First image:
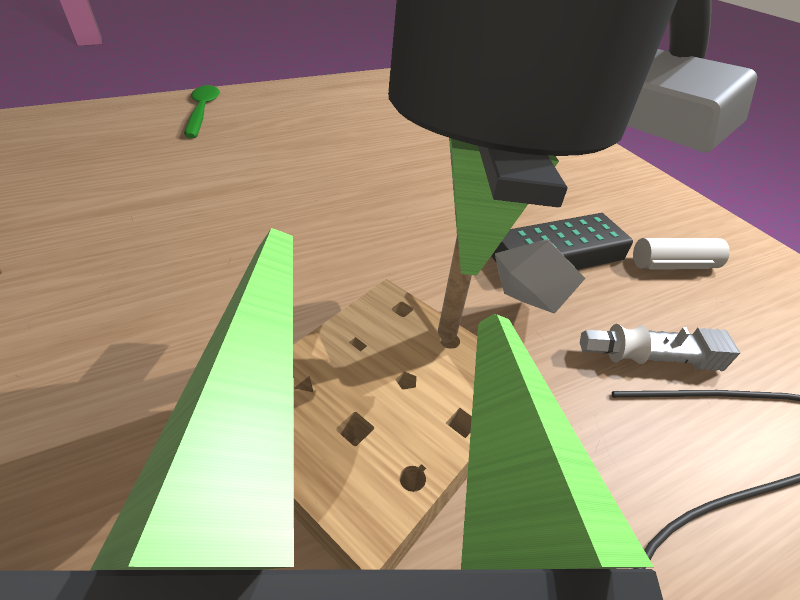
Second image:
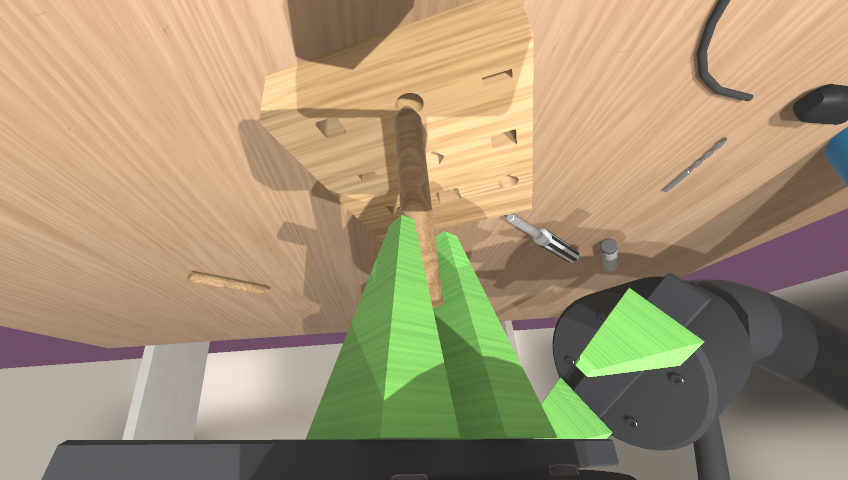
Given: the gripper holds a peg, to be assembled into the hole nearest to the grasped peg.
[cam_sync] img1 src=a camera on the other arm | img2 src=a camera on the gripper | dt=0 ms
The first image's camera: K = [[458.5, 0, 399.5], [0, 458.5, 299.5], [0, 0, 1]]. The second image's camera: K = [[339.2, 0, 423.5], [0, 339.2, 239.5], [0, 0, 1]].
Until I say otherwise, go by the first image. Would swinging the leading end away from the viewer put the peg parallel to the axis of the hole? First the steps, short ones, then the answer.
If it were straight, the peg would be seen about 41° from end-on
It's seen about 43° from end-on
Its back end leans 43 - 41 = 2° away from the viewer, so its leading end points toward the viewer
Answer: Yes

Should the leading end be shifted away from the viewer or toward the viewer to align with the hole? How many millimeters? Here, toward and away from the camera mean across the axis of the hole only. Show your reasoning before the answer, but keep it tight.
The first image: leading end at (445, 339), hole at (449, 340)
The second image: leading end at (406, 110), hole at (409, 104)
Let g be the gap along the axis, d the offset away from the first image's camera, and s the offset to the right in the first image
s ≈ -2.0 mm
In the first image it looks 0.1 mm out along the axis: 0.66 g + 0.75 d + 0.01 s = 0.1
In the second image it looks 1.8 mm out along the axis: 0.68 g - 0.54 d - 0.49 s = 1.8
Solving: g = 0.8 mm, d = -0.5 mm
Answer: 0.5 mm away

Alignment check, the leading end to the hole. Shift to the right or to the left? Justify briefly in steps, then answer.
Leading end at (445, 339), hole at (449, 340)
Gap along the axis ≈ 0.7 mm
Pushed straight in, it lands at (445, 340)
Its miss has a component of 4.2 px to the left
Scale that way ≈ 2.07 px/mm
Offset = 4.2 / 2.07 = 2.0 mm
Answer: Right

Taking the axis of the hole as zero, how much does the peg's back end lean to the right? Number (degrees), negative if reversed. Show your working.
Leading end at (445, 339)
30 mm back along its center line: (456, 294)
If it were straight, that would be at (454, 295)
The difference has a component of 1.7 px to the right
At about 2.28 px/mm, that's 1.7 / 2.28 = 0.7 mm
Its back end leans asin(0.7 / 30) = 1° that way, so its leading end points to the left
Answer: 1
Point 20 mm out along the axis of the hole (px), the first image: (455, 312)
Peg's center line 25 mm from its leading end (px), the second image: (412, 165)
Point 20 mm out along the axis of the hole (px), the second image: (414, 149)
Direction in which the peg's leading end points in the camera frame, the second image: [-0.09, -0.89, 0.46]
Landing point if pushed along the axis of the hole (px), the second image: (406, 108)

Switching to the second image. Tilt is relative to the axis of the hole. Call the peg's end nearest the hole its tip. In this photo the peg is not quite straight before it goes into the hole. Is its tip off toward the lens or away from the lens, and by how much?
Away from the lens, 2°

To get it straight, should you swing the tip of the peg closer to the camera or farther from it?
closer

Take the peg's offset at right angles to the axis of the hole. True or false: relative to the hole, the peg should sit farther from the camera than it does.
False

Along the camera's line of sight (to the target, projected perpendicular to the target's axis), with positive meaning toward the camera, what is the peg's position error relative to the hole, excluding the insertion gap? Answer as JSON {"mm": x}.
{"mm": -1.8}

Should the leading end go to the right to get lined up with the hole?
Yes
